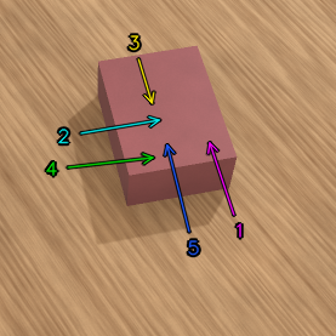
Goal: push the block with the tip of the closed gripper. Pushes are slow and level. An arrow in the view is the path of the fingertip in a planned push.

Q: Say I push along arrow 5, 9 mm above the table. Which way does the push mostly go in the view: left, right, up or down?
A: up

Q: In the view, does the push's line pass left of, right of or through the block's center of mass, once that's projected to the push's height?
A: Through it

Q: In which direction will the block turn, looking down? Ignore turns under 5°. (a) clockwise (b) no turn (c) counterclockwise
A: b
